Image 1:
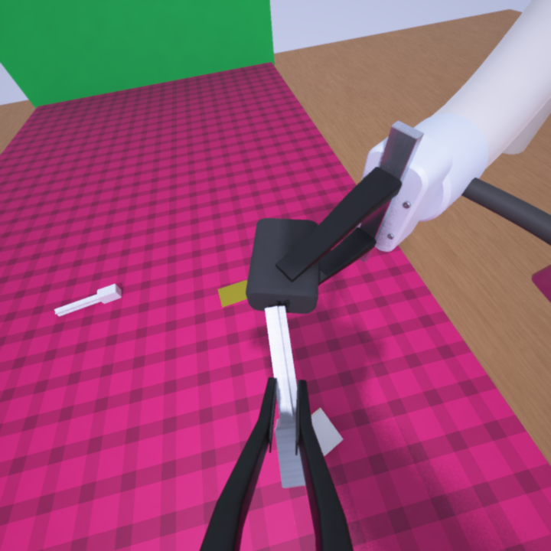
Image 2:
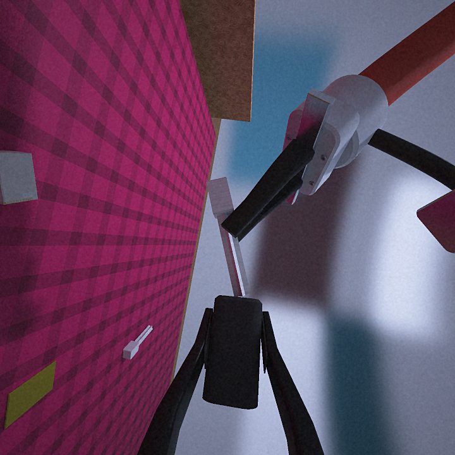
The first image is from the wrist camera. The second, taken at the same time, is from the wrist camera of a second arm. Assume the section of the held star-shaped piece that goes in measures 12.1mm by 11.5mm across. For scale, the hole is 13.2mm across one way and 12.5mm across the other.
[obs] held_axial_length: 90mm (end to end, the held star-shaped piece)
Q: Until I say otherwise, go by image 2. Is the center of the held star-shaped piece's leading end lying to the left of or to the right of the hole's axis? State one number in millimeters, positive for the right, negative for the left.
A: 1.3
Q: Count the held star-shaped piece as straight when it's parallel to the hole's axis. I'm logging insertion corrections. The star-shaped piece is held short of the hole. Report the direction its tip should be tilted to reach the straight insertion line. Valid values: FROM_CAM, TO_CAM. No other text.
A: TO_CAM
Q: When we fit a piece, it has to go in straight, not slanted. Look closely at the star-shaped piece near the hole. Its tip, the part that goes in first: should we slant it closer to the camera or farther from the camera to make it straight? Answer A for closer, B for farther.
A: A
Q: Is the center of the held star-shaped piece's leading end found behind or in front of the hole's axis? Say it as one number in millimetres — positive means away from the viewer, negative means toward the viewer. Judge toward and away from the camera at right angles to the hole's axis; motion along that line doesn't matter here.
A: 6.1
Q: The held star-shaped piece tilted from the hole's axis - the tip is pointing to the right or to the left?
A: right
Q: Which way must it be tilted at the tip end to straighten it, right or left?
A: left
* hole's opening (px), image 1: x=284, y=303
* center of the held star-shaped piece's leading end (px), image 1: x=274, y=307
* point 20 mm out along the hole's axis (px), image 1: x=282, y=336
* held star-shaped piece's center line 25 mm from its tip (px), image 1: x=280, y=350
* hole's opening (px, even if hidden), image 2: x=240, y=299
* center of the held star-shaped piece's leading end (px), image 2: x=242, y=295
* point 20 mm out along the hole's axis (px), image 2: x=242, y=270
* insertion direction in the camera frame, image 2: [-0.11, 0.92, -0.38]
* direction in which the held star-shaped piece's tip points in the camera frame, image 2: [0.22, 0.96, -0.19]
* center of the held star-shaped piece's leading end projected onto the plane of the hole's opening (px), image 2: x=242, y=300
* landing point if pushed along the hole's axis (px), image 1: x=274, y=302
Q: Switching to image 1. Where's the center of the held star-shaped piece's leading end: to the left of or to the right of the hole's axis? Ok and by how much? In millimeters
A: 6.2 mm left
